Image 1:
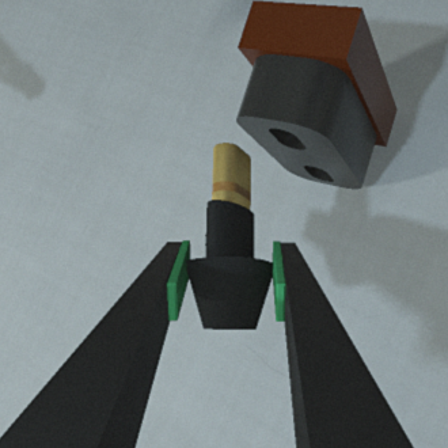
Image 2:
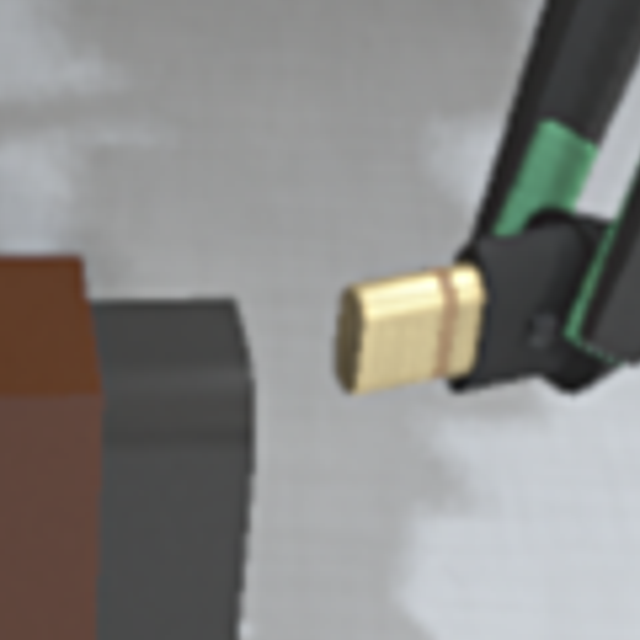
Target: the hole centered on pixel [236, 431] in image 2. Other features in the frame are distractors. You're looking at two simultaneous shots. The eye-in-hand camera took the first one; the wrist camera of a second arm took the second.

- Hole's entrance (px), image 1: (287, 139)
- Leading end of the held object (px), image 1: (232, 152)
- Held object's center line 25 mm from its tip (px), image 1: (231, 232)
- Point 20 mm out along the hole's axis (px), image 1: (270, 196)
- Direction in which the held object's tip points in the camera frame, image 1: [0.01, -0.97, 0.23]
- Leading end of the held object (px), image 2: (348, 341)
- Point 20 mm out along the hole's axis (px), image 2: (373, 428)
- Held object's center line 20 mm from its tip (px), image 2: (473, 317)
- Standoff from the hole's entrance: 13 mm
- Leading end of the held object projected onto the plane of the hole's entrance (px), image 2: (254, 342)
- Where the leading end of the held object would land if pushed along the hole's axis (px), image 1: (245, 112)
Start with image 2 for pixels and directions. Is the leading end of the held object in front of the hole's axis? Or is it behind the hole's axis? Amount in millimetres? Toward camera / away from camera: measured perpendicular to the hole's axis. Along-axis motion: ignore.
17 mm in front
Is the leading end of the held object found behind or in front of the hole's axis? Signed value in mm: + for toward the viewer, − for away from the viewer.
17
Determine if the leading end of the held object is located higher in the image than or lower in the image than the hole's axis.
Higher
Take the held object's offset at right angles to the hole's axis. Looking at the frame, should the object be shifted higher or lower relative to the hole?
Lower
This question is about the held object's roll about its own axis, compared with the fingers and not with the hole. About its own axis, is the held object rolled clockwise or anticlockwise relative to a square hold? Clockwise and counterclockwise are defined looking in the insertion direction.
Anticlockwise
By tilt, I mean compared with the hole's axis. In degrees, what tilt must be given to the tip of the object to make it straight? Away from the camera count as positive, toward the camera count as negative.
+15°
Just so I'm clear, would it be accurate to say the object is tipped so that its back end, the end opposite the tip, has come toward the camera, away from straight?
No
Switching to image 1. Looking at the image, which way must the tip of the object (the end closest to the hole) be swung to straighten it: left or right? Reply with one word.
right
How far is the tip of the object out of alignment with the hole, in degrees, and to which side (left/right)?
16 degrees, left
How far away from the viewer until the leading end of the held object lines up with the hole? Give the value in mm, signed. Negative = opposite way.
14
